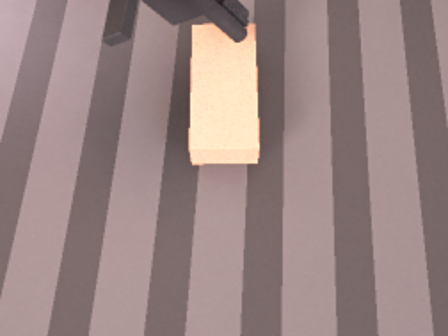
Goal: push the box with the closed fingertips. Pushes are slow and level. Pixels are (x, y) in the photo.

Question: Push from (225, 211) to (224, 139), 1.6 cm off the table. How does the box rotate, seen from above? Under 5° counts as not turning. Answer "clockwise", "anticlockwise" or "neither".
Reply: neither
